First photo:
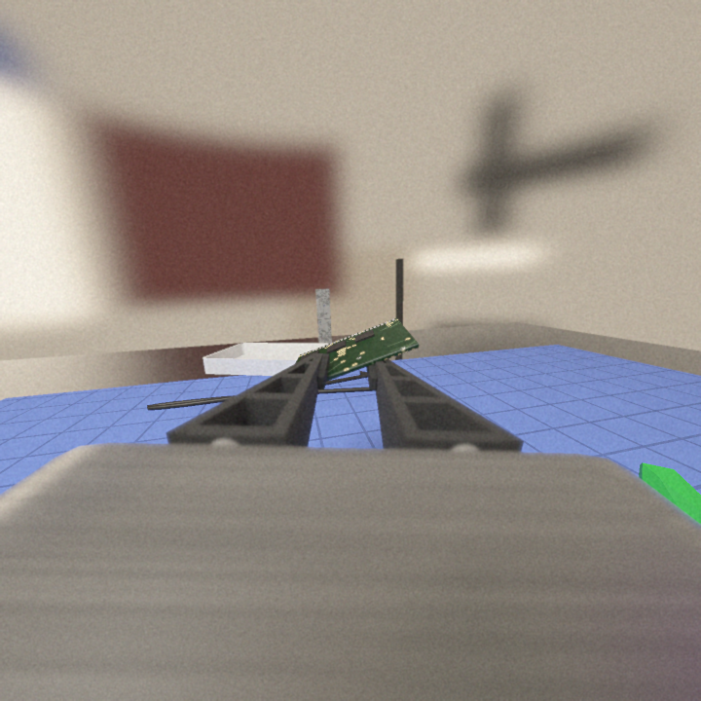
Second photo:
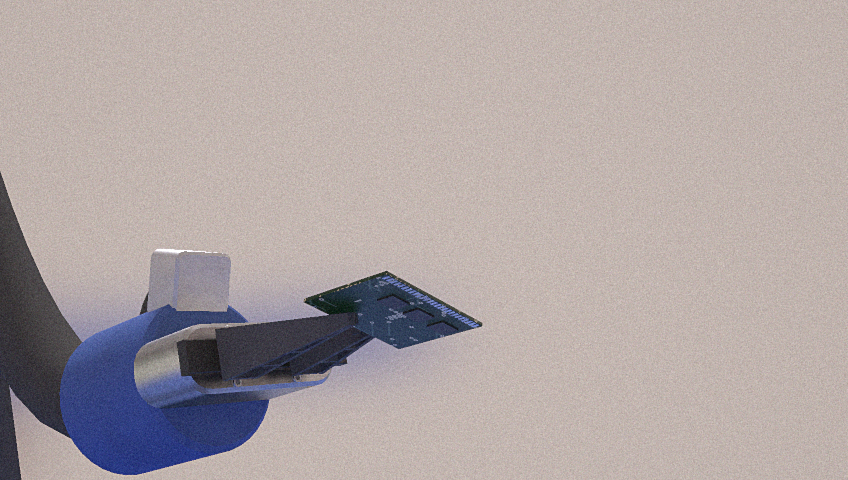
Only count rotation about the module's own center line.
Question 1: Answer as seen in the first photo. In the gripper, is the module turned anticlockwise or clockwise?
anticlockwise
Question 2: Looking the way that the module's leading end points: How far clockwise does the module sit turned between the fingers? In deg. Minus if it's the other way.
-23
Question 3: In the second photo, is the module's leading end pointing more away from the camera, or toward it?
toward
